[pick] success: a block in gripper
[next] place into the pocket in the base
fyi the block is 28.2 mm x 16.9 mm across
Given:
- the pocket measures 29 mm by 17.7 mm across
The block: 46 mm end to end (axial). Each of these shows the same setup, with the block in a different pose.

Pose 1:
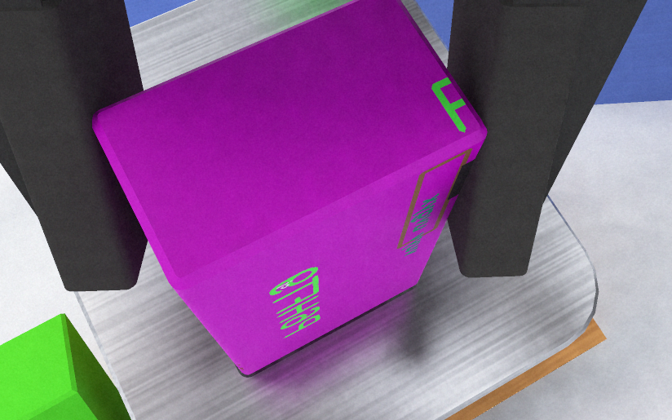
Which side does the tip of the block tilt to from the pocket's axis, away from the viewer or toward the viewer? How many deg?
0 deg

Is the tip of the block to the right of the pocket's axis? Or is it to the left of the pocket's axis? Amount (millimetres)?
0.1 mm right
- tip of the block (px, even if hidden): (307, 278)
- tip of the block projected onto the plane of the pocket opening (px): (307, 280)
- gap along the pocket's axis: 1.3 mm

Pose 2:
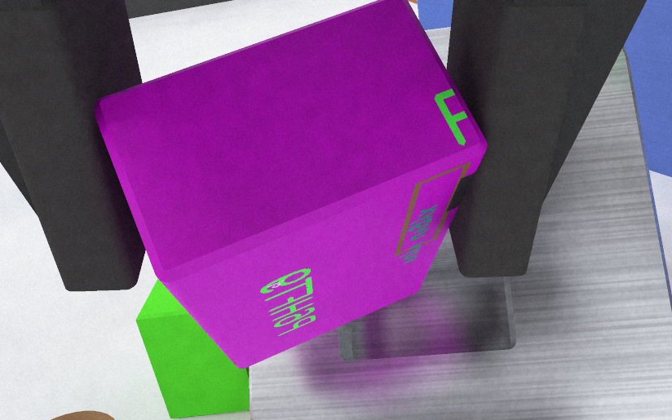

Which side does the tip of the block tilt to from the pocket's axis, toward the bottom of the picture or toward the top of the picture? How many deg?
2 deg down

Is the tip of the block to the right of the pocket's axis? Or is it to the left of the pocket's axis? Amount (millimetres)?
15.2 mm left
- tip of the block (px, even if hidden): (308, 277)
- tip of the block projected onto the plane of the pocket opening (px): (332, 302)

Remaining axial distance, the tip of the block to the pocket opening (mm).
Hard to tell when looking along the axis: about 9 to 22 mm. A side view would settle it.

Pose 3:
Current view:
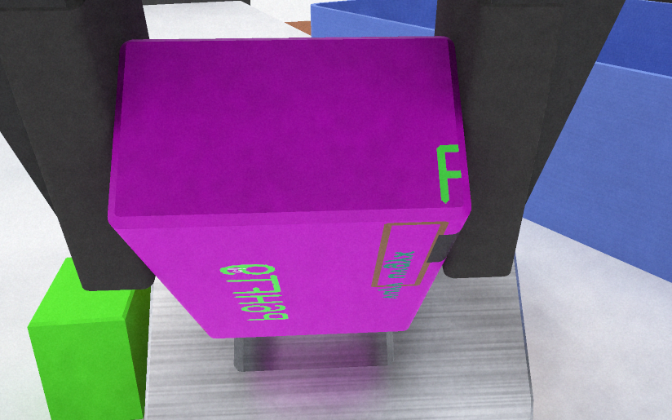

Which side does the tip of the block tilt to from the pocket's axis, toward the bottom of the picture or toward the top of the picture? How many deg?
0 deg

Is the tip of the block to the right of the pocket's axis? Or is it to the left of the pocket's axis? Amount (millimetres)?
0.0 mm
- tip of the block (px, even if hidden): (308, 277)
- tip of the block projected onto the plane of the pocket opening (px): (313, 320)

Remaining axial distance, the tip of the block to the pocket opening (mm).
Hard to tell when looking along the axis: about 20 to 33 mm. A side view would settle it.

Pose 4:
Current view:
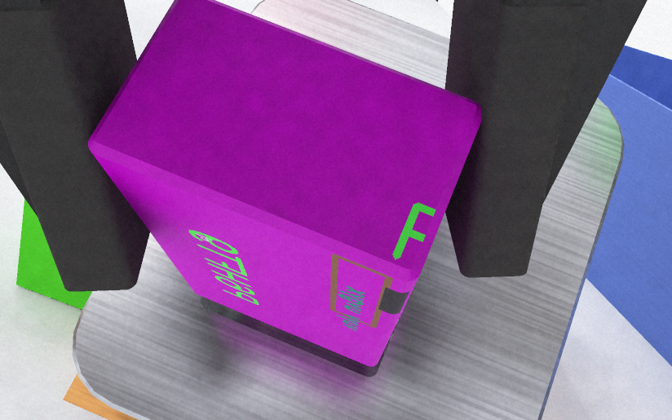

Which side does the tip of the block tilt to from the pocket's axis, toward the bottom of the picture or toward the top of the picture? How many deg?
0 deg

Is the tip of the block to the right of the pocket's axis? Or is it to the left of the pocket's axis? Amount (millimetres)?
0.1 mm left
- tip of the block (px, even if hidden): (306, 277)
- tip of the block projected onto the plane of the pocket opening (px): (307, 289)

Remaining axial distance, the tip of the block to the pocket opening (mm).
Hard to tell when looking along the axis: about 0 to 10 mm. A side view would settle it.

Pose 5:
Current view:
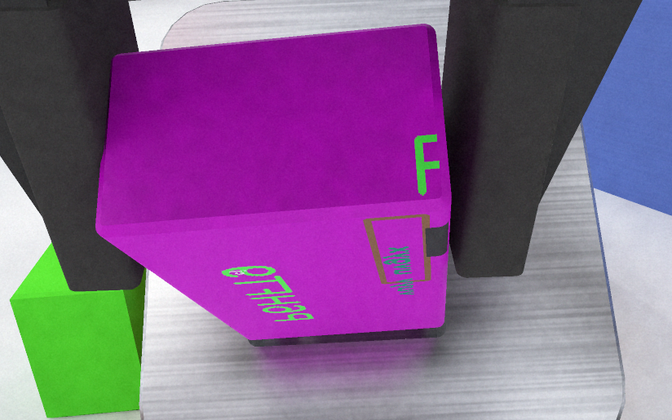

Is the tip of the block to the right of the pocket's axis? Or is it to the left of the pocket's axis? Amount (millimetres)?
0.3 mm left
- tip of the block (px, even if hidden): (342, 276)
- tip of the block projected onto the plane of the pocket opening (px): (343, 283)
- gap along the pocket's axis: 3.6 mm

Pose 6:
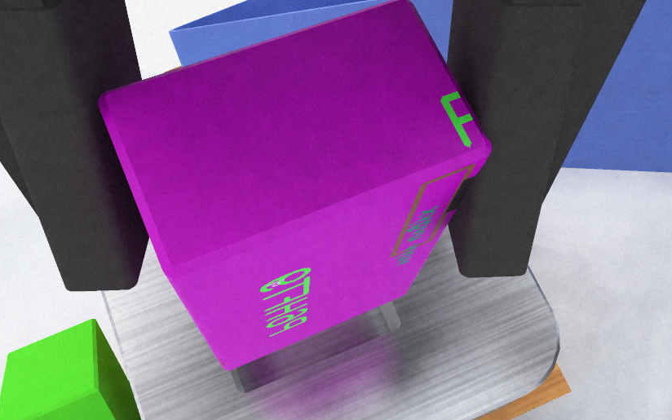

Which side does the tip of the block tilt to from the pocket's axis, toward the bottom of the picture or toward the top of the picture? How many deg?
1 deg up

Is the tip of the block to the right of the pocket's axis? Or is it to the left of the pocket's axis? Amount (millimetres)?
0.1 mm left
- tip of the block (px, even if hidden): (296, 279)
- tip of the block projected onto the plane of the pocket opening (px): (302, 311)

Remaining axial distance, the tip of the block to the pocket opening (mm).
Hard to tell when looking along the axis: about 9 to 22 mm. A side view would settle it.

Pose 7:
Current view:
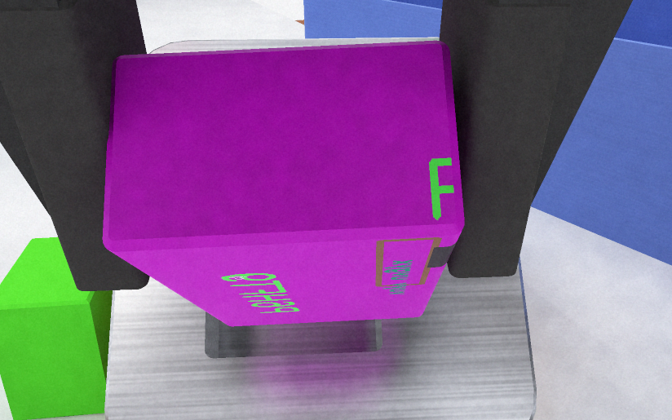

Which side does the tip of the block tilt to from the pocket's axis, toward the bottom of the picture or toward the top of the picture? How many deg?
4 deg up

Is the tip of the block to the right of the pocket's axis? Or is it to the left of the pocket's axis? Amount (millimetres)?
5.1 mm right
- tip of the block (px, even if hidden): (322, 264)
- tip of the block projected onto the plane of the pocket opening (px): (324, 293)

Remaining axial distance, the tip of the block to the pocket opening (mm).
Hard to tell when looking along the axis: about 8 to 21 mm. A side view would settle it.
